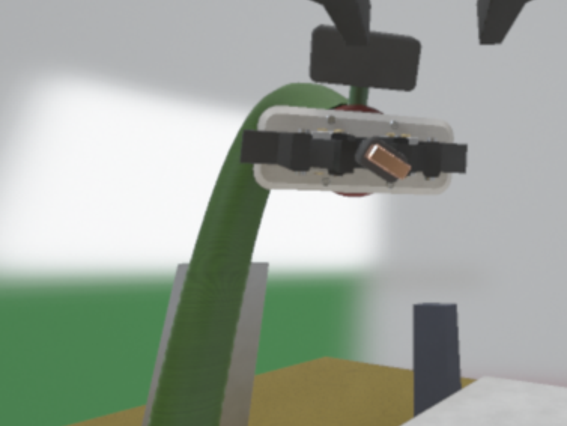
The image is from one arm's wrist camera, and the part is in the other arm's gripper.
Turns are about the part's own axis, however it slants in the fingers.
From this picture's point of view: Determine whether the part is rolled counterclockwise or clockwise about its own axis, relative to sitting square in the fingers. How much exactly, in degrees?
29 deg clockwise

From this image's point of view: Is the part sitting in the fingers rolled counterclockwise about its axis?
No
